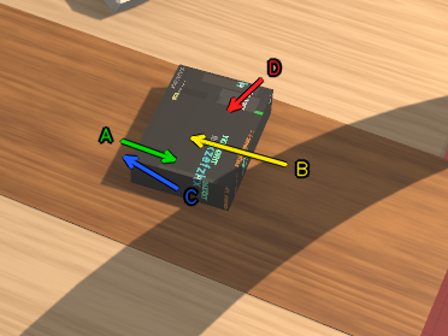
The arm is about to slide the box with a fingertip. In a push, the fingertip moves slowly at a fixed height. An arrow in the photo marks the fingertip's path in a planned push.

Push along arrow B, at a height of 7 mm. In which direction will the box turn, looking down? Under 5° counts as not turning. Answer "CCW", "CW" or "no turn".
no turn

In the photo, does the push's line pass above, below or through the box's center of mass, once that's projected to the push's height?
Through it

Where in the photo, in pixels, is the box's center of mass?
(203, 135)
